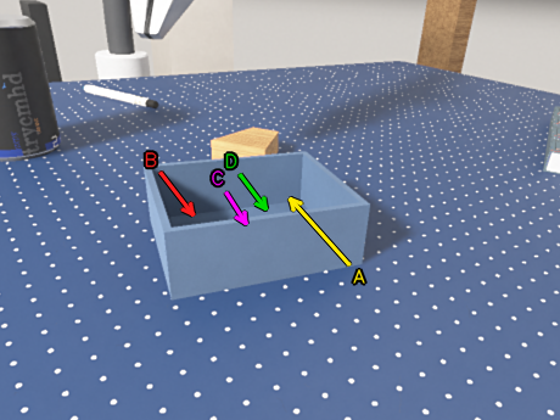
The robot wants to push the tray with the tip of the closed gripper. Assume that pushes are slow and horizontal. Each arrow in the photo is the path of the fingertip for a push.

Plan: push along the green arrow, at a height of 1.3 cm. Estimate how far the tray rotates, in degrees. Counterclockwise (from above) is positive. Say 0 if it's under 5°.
-15
